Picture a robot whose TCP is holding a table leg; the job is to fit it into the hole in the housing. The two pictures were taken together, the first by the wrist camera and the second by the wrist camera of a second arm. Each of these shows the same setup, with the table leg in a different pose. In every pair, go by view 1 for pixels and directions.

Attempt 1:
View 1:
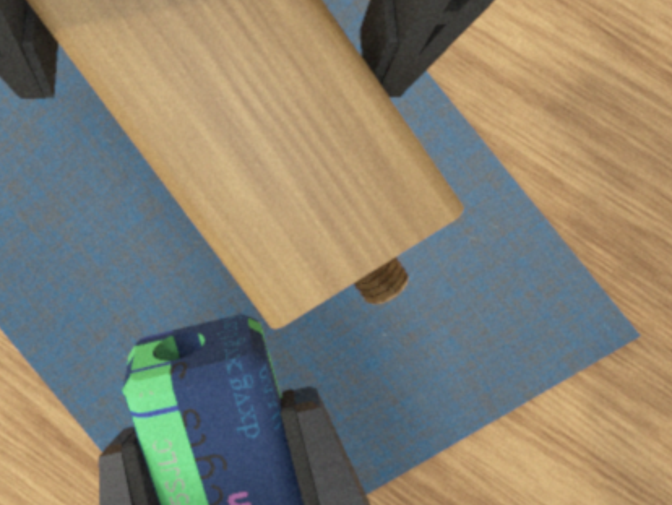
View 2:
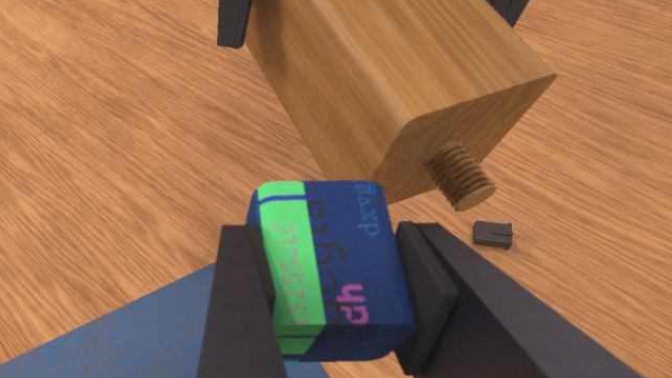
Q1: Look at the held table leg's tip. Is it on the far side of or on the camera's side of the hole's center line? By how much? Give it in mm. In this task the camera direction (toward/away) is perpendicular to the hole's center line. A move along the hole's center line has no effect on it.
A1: 0.9 mm to the camera's side
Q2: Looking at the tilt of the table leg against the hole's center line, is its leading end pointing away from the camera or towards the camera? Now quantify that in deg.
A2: 1 deg away
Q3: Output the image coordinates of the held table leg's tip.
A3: [387, 287]
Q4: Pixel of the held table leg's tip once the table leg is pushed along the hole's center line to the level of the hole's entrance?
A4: [389, 296]

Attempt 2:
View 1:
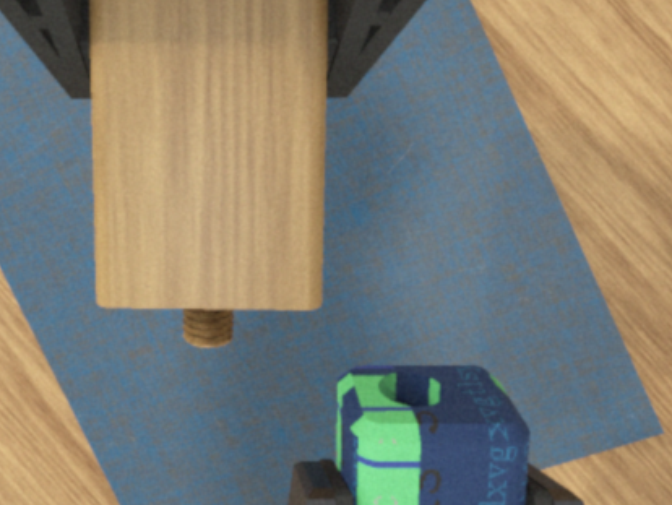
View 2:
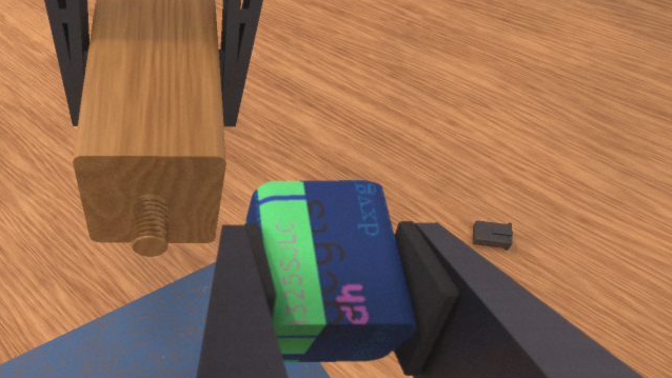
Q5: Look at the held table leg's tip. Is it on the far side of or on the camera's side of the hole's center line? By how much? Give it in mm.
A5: 11.2 mm to the far side
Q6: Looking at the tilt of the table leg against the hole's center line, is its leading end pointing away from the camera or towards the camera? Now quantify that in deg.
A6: 3 deg towards
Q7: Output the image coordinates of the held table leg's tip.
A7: [208, 337]
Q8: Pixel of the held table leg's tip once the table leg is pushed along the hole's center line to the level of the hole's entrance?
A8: [208, 339]

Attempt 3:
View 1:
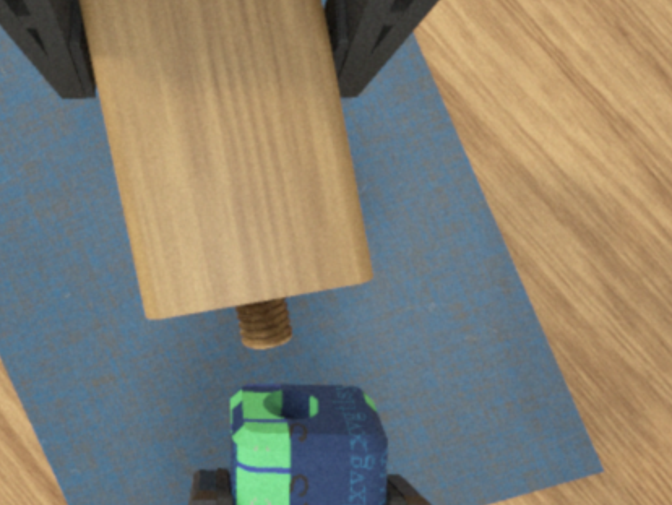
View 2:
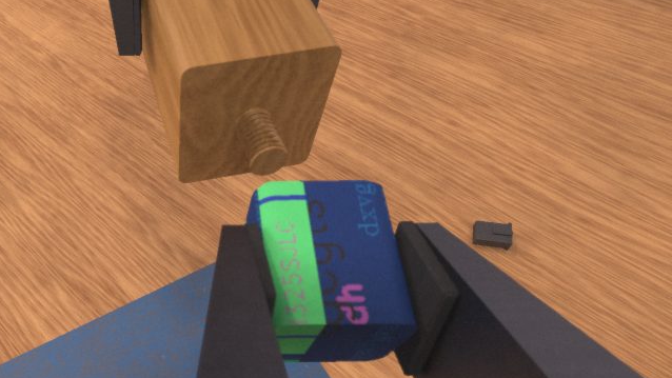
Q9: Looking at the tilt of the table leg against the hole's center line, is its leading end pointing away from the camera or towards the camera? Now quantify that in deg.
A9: 3 deg towards
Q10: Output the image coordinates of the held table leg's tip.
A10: [267, 338]
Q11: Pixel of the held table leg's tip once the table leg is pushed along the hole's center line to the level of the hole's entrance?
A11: [266, 403]

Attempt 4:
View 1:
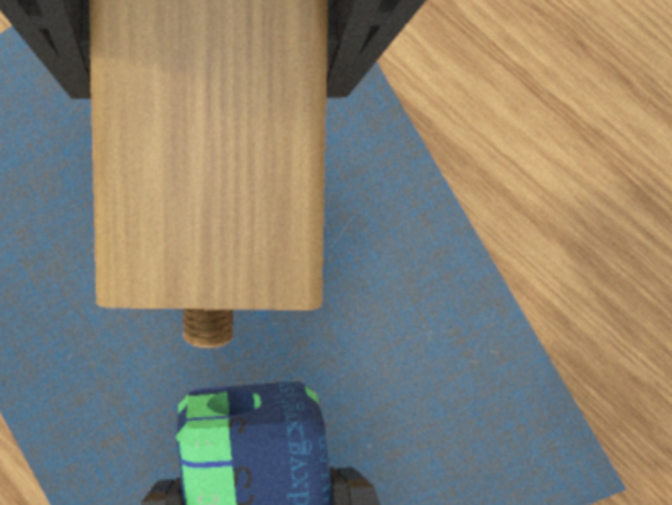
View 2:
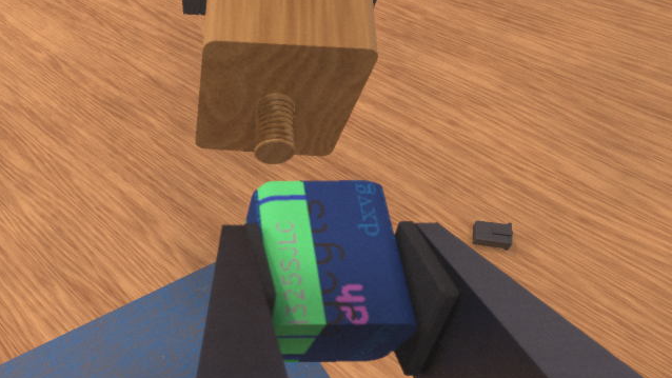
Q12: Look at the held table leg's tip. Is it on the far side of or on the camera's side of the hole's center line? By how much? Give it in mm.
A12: 1.6 mm to the camera's side
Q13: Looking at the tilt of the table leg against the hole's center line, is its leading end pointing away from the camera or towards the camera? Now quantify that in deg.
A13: 5 deg away
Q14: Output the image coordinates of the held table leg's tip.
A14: [208, 337]
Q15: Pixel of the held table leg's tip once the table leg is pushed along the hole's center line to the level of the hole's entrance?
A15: [215, 408]

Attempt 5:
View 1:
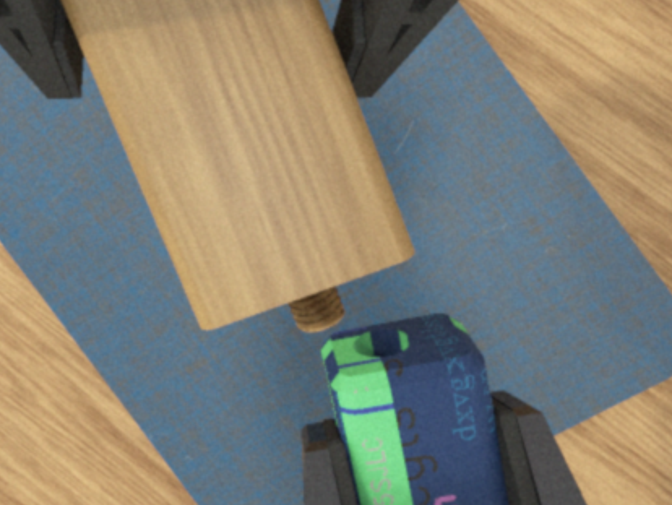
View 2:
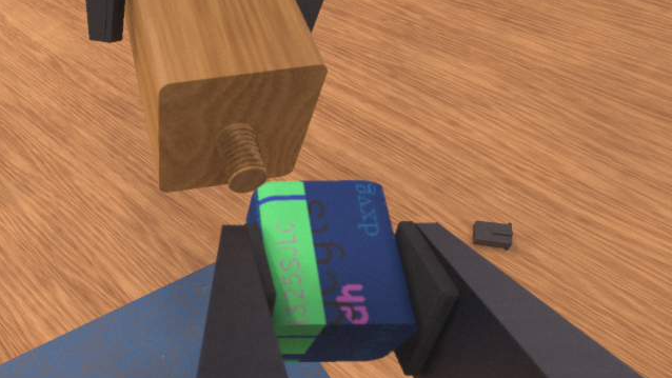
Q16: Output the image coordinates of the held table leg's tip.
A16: [321, 319]
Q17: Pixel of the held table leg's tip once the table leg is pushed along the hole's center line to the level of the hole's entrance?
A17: [328, 353]

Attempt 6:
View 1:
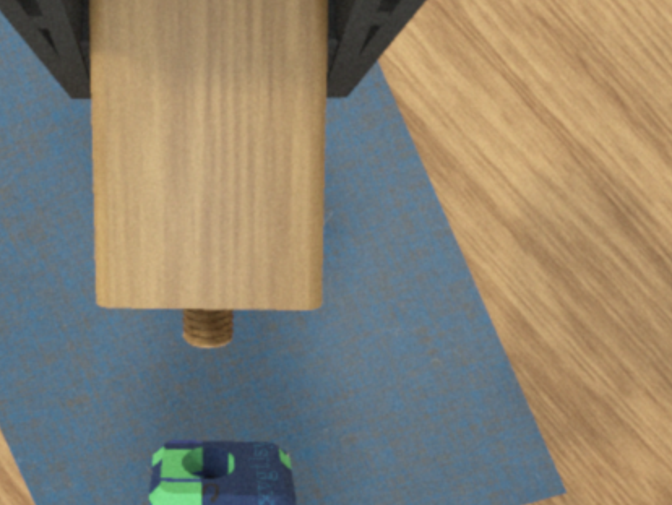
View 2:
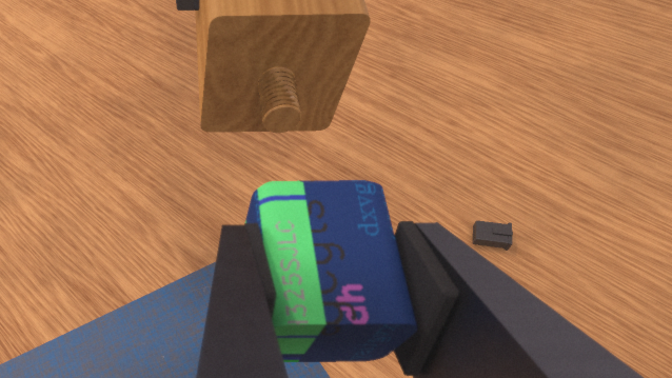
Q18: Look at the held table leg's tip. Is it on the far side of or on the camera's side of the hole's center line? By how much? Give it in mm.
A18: 0.0 mm
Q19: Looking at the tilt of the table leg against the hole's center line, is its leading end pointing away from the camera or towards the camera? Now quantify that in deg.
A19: 0 deg
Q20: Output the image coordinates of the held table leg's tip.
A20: [208, 337]
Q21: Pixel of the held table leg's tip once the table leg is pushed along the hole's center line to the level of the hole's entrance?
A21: [208, 462]
